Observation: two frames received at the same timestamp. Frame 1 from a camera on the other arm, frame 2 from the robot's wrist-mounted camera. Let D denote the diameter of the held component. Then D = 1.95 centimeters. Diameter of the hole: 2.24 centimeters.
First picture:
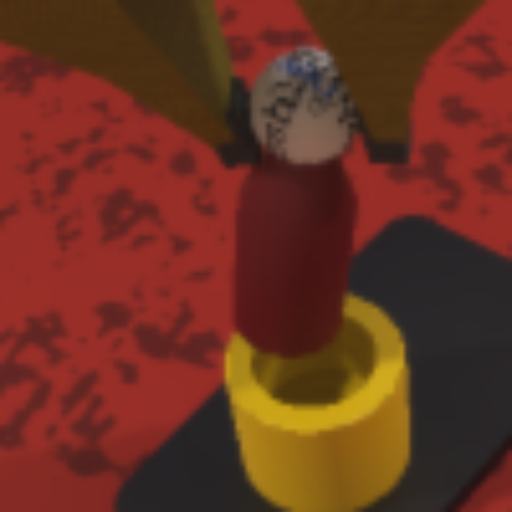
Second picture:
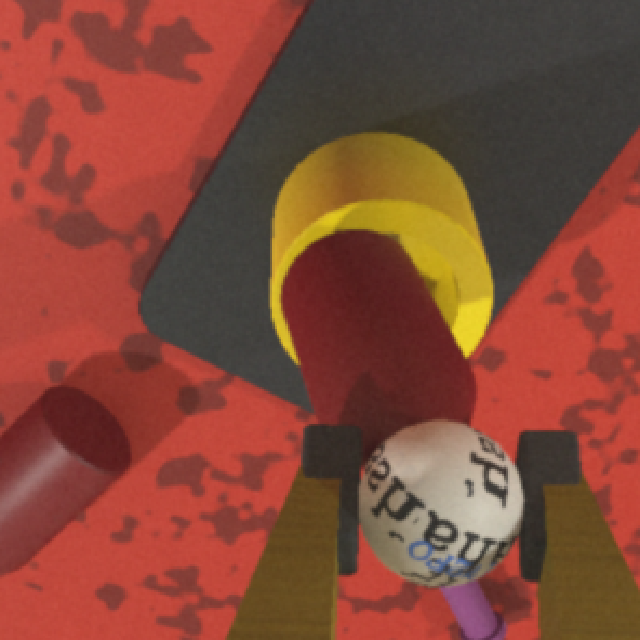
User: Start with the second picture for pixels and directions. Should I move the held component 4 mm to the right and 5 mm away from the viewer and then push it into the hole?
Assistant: No. Tilt the held component's rear end 9° to the left, pivoting on its leading end. Then make that move, and guide it straight in.
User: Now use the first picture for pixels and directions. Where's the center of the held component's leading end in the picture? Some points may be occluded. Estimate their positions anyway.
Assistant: (287, 316)
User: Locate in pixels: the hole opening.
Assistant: (314, 357)
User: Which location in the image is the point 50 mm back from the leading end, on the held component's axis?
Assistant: (306, 105)
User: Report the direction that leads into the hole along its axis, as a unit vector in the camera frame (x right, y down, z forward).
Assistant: [-0.03, 0.54, 0.84]
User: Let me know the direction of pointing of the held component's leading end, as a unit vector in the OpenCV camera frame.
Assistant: [-0.18, 0.52, 0.83]
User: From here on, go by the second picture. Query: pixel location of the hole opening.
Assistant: (382, 303)
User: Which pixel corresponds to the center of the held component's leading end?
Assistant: (349, 292)
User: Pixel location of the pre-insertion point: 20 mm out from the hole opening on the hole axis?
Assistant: (391, 375)
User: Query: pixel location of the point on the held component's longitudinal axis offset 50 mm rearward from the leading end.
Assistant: (440, 504)
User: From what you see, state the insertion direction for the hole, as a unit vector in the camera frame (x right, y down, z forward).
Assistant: [-0.02, -0.52, 0.85]
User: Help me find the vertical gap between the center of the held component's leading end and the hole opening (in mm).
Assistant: 5 mm
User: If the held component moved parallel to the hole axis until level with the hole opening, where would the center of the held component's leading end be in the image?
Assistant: (347, 274)
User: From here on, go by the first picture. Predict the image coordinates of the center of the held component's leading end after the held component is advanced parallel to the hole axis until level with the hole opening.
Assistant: (290, 336)
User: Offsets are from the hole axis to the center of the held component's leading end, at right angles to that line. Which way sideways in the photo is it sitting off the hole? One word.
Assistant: left
